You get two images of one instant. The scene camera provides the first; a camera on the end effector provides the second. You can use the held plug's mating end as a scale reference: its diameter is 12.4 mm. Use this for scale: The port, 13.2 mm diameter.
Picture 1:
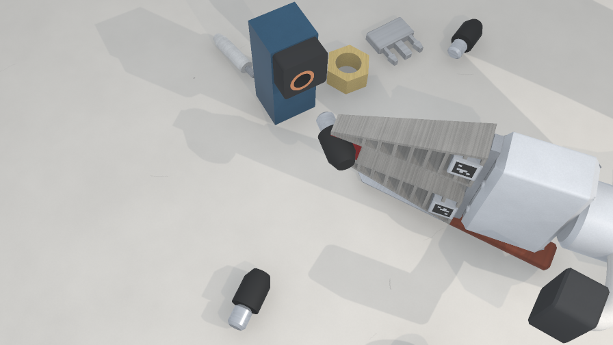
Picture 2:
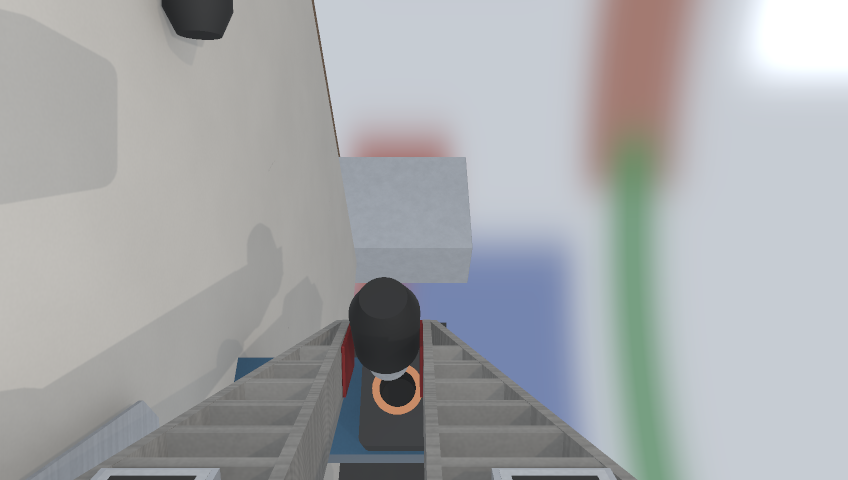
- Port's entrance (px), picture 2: (397, 388)

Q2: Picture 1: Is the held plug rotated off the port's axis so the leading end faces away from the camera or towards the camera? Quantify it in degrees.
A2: 4° away

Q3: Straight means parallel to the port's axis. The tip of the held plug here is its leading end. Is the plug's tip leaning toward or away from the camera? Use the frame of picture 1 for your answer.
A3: It's leaning away from the camera.
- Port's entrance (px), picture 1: (302, 80)
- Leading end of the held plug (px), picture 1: (324, 115)
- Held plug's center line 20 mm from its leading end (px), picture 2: (386, 333)
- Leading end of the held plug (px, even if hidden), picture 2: (388, 363)
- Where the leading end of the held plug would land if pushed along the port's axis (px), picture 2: (393, 385)

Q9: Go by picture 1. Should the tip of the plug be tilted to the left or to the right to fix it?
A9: The tip should be tilted to the left.
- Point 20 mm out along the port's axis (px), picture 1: (317, 102)
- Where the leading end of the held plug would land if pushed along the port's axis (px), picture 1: (301, 82)
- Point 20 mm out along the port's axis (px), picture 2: (395, 374)

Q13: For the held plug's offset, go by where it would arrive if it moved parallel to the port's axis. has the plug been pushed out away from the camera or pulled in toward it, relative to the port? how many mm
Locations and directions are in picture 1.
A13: pushed out away from the camera, 1.3 mm

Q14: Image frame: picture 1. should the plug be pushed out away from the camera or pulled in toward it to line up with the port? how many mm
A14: pulled in toward the camera, 1.3 mm
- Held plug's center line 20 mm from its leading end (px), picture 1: (334, 140)
